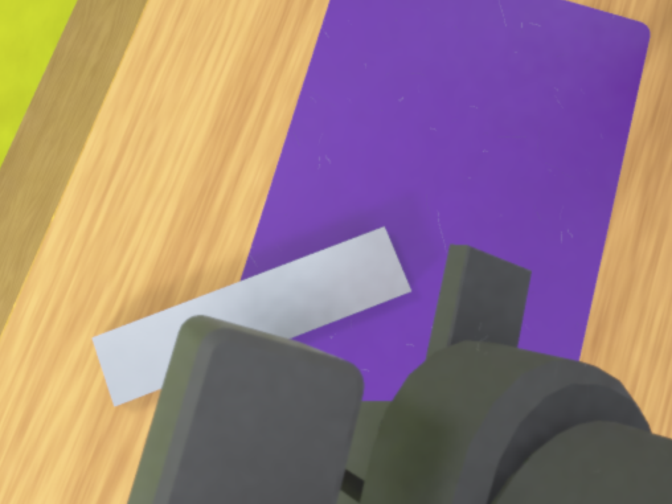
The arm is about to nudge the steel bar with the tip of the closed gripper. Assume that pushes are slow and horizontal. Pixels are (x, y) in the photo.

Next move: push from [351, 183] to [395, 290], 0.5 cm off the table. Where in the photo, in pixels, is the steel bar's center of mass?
[252, 314]

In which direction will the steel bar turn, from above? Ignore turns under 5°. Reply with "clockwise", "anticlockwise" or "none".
clockwise
